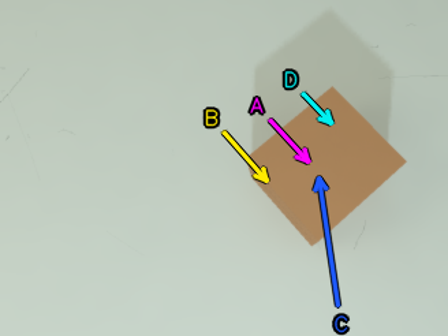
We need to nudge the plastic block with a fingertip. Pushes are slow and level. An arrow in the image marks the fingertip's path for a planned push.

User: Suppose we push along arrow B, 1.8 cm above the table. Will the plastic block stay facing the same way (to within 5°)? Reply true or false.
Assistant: false
